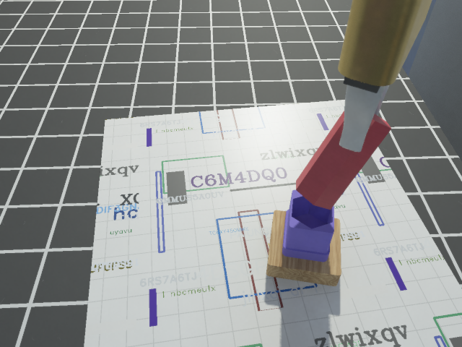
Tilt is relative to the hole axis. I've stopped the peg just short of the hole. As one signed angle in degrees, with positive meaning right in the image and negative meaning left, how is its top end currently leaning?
20.4°
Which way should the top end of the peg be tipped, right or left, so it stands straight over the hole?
It should be tipped left.
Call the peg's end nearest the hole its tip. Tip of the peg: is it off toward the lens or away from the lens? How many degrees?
Toward the lens, 26.6°
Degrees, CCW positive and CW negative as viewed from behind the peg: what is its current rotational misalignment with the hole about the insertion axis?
-5.4°
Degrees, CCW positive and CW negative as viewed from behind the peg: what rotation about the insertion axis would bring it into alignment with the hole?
5.4°
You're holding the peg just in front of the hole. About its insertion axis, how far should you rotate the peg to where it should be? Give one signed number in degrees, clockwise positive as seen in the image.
-5.4°
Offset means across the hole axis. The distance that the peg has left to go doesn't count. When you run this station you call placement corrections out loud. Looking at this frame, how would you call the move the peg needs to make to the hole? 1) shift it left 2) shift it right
2
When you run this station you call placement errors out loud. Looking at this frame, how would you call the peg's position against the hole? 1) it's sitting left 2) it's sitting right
1
